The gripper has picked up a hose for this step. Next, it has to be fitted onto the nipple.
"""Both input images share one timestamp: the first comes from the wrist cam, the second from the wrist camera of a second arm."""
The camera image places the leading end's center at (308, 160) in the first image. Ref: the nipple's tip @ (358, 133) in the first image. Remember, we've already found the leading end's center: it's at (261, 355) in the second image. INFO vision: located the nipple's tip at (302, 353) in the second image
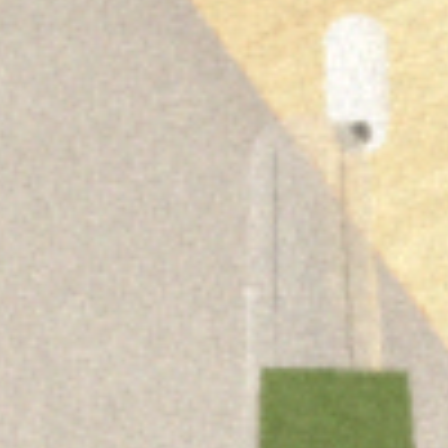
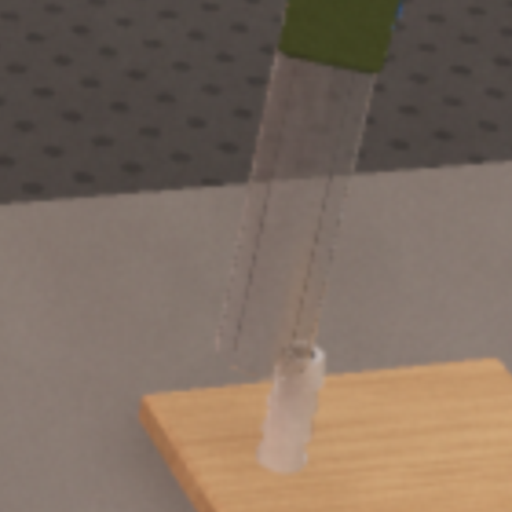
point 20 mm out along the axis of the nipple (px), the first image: (362, 291)
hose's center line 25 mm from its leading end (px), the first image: (313, 355)
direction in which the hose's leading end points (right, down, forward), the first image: [0.05, -0.54, 0.84]
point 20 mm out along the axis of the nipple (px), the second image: (337, 185)
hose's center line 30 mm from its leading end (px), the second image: (319, 92)
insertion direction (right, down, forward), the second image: [-0.05, 0.81, 0.58]
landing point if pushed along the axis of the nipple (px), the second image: (261, 357)
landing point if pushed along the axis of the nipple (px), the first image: (308, 158)
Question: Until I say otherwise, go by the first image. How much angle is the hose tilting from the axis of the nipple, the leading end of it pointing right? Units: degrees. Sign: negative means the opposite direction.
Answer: -1
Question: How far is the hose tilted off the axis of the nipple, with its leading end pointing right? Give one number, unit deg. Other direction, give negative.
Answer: -1
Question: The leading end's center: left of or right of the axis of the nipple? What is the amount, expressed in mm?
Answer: left, 4 mm
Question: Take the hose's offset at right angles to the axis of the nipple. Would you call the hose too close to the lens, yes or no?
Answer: No
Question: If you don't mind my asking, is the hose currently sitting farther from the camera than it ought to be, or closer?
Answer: farther
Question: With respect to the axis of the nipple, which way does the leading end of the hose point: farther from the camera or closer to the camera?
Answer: farther
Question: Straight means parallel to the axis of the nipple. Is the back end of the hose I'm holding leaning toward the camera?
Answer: Yes.
